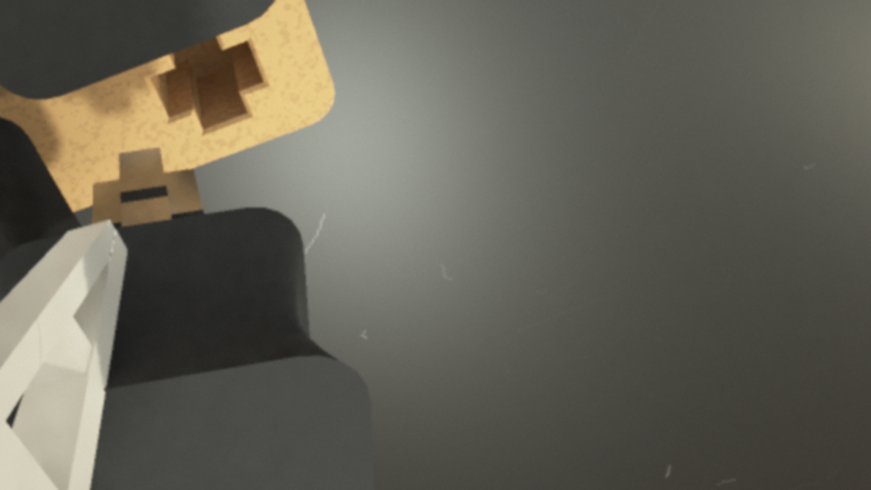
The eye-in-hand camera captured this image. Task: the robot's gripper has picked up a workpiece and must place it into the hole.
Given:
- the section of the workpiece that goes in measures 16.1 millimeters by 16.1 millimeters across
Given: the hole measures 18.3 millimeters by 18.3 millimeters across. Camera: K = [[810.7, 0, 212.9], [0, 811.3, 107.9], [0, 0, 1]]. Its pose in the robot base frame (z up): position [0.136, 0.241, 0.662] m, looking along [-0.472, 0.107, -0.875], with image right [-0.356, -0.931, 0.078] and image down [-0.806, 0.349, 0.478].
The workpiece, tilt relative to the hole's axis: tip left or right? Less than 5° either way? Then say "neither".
neither
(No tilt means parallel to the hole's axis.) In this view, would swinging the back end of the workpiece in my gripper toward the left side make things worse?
No
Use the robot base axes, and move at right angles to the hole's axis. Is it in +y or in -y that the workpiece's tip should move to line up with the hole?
-y
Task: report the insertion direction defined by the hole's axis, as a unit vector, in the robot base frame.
[0.00, 0.00, -1.00]
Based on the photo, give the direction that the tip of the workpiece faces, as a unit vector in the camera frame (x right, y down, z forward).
[-0.13, -0.37, 0.92]
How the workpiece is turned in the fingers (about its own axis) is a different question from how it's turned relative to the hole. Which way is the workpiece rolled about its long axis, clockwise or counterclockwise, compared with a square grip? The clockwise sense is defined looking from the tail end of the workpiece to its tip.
Clockwise
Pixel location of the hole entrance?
(207, 81)
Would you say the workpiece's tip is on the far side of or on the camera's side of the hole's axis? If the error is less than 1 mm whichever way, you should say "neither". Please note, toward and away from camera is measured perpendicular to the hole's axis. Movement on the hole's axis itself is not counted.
Far side
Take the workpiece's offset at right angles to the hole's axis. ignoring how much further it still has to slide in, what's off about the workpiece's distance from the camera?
it's too far
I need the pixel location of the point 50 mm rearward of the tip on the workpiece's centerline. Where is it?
(170, 417)
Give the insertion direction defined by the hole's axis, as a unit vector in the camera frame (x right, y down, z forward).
[-0.08, -0.48, 0.87]
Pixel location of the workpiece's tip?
(145, 192)
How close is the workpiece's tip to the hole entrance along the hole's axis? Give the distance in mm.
18.2 mm
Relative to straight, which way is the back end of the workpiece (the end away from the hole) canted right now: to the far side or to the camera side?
Camera side
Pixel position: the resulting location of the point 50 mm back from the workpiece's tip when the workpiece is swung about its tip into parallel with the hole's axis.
(148, 458)
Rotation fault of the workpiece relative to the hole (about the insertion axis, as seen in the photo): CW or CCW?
CW
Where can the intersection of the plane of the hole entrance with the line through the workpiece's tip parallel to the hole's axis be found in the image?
(145, 135)
